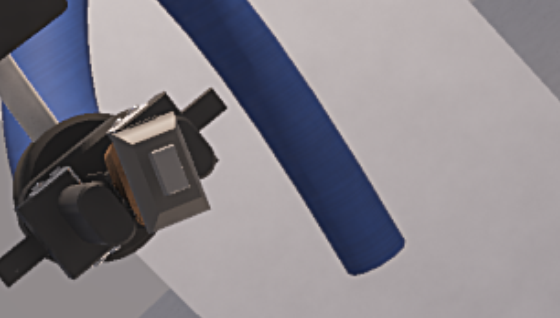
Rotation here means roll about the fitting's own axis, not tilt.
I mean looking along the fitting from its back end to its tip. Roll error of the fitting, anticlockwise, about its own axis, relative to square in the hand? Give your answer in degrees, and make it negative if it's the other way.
18
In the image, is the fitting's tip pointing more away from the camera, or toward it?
toward
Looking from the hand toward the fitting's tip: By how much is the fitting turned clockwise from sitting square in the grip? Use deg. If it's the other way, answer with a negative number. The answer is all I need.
-18
